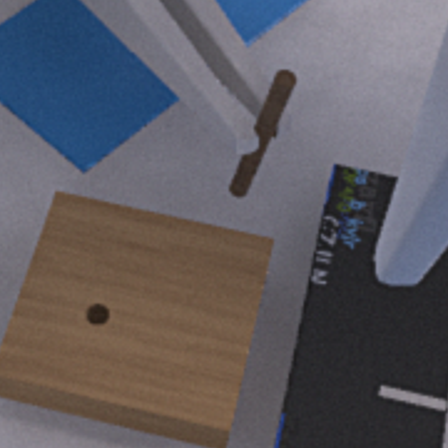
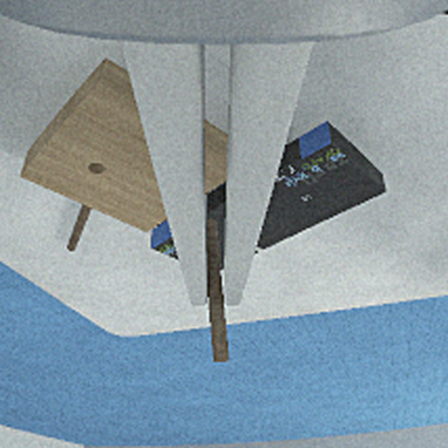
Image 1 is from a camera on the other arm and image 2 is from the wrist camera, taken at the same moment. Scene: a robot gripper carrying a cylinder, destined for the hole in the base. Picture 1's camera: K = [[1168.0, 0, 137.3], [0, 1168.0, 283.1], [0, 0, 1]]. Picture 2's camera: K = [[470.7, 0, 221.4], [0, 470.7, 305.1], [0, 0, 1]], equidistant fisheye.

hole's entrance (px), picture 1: (97, 314)
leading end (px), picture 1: (238, 189)
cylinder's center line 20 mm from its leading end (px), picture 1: (256, 146)
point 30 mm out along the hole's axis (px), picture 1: (96, 255)
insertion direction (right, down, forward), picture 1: [-0.02, 0.51, 0.86]
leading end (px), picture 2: (208, 222)
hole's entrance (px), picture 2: (96, 168)
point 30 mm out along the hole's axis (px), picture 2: (85, 234)
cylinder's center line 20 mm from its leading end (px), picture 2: (213, 277)
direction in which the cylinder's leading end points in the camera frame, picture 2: [-0.09, -0.95, 0.29]
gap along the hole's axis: 27.2 mm
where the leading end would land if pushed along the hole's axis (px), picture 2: (209, 162)
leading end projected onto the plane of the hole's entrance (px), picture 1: (229, 245)

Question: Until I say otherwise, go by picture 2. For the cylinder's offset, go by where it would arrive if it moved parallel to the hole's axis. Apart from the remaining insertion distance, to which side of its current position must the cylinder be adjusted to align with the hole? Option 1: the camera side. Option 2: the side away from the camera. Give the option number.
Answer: 2

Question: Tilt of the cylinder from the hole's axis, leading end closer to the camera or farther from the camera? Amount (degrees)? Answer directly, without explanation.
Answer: 5° closer

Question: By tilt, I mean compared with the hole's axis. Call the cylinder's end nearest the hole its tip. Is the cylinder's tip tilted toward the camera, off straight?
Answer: Yes.

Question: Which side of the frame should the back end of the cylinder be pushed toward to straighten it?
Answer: Left

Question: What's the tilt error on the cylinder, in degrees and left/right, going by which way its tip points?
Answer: 6° left

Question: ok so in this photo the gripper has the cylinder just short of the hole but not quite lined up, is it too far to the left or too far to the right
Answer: too far to the right

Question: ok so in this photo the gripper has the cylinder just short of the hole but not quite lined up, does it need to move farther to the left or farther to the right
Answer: farther to the left

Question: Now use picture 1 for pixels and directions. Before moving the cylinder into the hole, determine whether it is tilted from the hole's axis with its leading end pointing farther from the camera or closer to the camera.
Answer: farther

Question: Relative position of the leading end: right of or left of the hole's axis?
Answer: right

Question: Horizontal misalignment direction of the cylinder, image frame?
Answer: right
